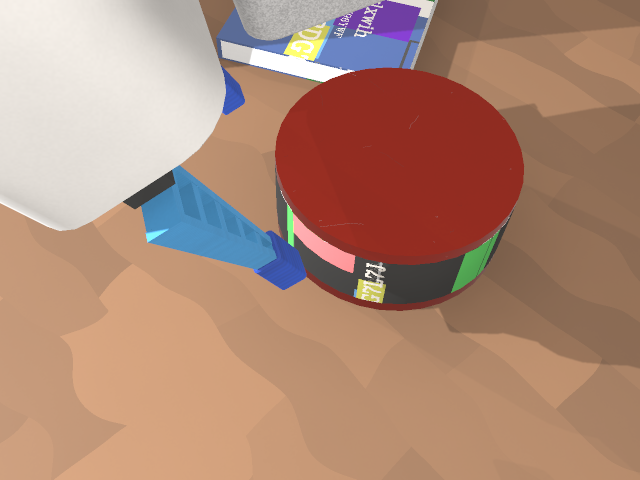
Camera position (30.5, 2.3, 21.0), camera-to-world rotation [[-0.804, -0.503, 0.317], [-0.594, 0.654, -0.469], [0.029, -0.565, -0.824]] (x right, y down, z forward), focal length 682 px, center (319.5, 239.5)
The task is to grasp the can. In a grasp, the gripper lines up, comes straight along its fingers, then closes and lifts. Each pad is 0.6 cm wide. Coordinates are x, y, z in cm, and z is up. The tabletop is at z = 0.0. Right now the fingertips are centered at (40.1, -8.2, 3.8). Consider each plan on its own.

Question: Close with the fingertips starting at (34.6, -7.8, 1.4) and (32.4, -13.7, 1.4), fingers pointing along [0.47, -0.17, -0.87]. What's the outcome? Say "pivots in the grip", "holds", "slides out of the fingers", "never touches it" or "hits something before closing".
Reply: slides out of the fingers

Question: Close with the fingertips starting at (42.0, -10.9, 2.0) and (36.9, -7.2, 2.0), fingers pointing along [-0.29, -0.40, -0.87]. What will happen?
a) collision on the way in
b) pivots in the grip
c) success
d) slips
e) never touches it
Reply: d
